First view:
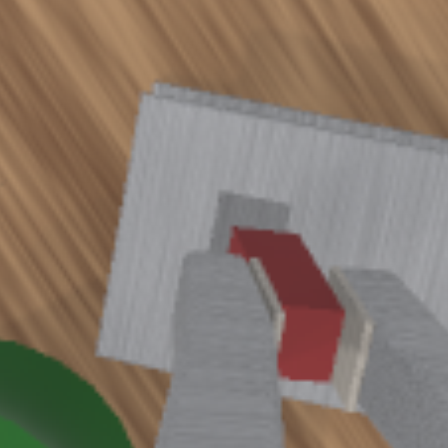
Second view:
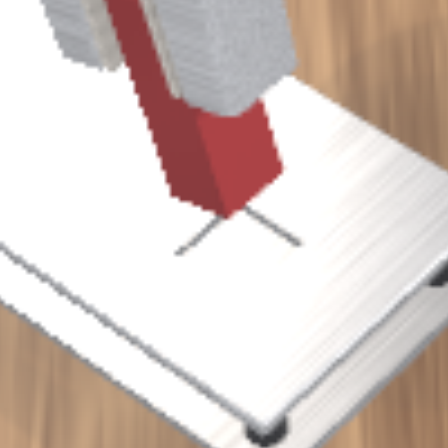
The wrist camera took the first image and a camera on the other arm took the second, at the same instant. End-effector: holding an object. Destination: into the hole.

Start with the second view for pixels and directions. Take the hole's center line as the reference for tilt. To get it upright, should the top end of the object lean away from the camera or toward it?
toward

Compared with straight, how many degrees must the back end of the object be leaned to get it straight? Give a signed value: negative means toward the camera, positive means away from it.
-13°

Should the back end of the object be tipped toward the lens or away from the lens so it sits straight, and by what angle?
Toward the lens, 13°

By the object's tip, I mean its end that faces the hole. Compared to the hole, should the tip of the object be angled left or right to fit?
Left.

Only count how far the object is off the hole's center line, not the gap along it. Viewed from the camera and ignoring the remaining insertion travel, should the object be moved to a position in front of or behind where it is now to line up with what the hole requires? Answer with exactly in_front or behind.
in_front
